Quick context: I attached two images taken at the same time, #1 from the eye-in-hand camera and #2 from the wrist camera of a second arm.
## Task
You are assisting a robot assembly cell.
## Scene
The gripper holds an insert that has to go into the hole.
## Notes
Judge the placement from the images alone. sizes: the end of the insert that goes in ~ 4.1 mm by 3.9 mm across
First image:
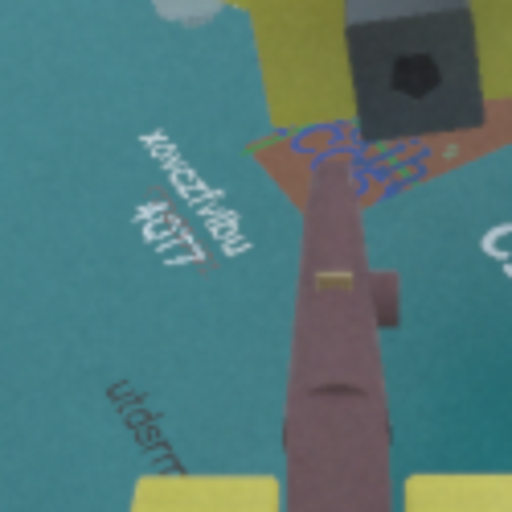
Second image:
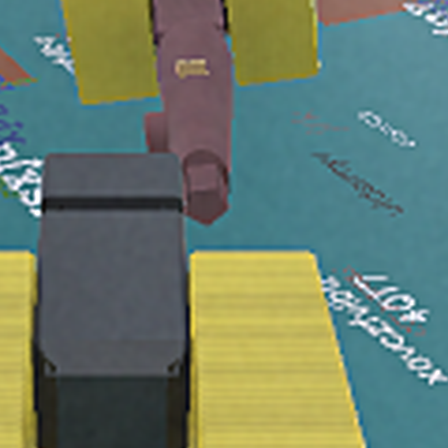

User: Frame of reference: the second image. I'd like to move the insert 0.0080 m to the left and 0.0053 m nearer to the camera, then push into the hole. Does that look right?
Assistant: Not yet. Tilt the insert's rear end 10.3 degrees nearer to the camera, pivoting on its tip. Roll it 8.6 degrees anticlockwise, as seen from its rear end. Then make that move, and push it straight in.
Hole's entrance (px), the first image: [415, 76]
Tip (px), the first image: [332, 176]
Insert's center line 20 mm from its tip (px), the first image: [335, 336]
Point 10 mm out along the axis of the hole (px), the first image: [420, 129]
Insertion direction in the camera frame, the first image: [-0.02, -0.55, 0.83]
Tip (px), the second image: [205, 206]
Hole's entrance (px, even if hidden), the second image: [111, 209]
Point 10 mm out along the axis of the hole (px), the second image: [111, 139]
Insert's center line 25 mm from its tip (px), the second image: [196, 92]
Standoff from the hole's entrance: 0.0068 m
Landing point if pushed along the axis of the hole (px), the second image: [209, 256]
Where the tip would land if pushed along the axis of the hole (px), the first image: [332, 139]
